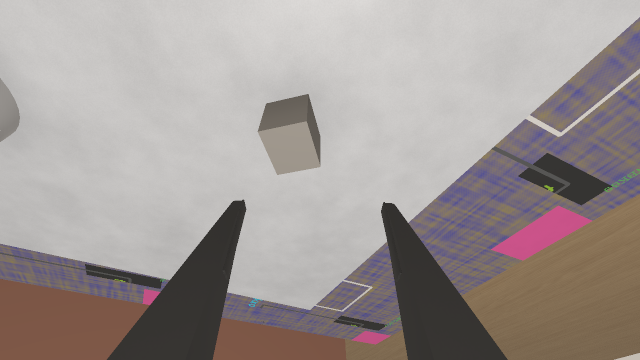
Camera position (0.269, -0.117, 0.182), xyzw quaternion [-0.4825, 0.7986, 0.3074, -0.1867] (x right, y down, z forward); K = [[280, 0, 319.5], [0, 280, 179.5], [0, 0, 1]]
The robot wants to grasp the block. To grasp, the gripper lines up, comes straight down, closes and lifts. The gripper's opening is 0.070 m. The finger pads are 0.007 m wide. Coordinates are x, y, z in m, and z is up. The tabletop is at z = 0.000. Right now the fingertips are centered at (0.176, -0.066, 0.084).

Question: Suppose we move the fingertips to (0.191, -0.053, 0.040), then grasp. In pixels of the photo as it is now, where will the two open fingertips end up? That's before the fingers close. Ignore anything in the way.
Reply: (228, 143) and (343, 145)

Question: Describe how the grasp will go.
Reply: The fingers miss it, and close on air.

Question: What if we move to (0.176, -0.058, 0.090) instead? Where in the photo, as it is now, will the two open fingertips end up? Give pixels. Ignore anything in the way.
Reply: (231, 217) and (370, 220)
